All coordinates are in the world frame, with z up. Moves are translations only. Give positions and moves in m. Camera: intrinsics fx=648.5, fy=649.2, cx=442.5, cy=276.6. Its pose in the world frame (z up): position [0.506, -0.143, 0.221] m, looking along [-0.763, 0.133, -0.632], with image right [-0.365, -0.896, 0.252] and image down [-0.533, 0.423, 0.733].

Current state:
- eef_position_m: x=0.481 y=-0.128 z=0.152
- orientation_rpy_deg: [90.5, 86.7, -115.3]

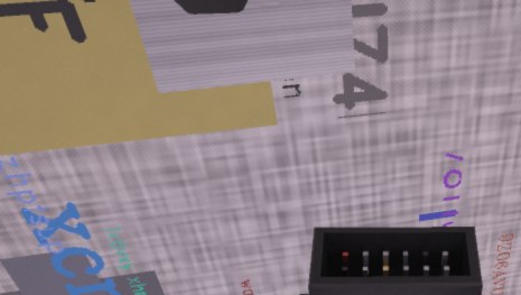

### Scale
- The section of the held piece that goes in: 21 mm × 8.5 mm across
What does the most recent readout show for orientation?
[90.5, 86.7, -115.3]
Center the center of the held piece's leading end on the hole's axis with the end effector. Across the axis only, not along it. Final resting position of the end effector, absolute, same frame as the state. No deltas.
x=0.474 y=-0.142 z=0.157
